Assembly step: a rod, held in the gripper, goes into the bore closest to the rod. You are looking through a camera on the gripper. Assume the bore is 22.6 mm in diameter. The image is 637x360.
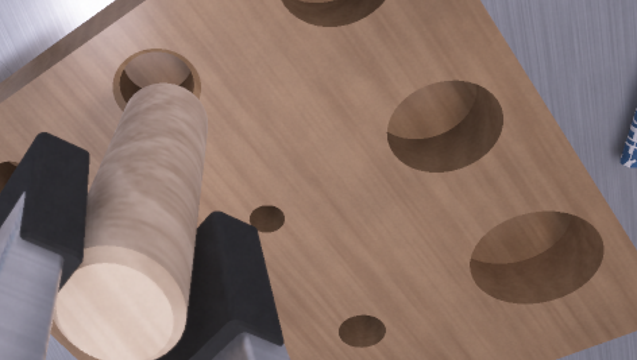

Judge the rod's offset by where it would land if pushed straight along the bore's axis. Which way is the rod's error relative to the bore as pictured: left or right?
Right
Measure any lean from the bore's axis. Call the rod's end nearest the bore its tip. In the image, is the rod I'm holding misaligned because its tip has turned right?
Yes
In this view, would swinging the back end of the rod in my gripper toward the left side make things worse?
Yes
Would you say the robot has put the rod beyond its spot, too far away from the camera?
No
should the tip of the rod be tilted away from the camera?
no
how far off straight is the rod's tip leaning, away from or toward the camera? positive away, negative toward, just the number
+8°
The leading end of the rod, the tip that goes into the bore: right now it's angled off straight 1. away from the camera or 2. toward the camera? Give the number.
1
